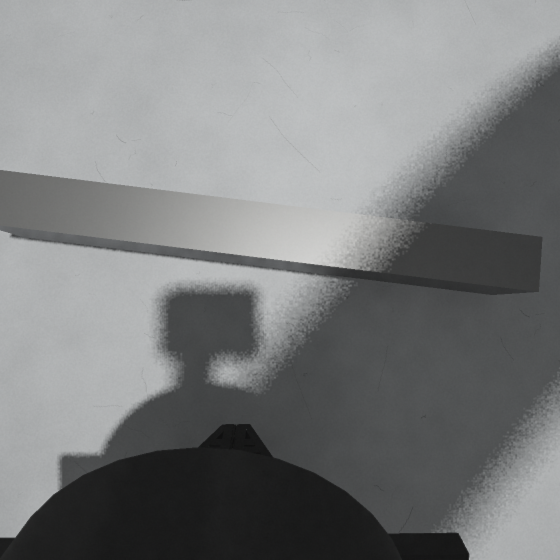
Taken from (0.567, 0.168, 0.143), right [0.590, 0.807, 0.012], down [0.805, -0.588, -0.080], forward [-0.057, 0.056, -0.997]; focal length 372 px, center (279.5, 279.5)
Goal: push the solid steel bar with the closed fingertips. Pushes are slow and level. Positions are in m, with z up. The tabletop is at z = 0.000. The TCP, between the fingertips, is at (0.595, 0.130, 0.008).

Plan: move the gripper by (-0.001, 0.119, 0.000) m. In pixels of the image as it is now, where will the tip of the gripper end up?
(498, 238)

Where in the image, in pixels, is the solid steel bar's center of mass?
(259, 237)

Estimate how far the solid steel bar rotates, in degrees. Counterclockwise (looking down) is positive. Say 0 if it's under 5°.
11

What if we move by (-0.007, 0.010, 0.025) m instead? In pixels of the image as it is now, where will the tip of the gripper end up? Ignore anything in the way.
(241, 425)

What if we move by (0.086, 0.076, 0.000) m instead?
(558, 509)
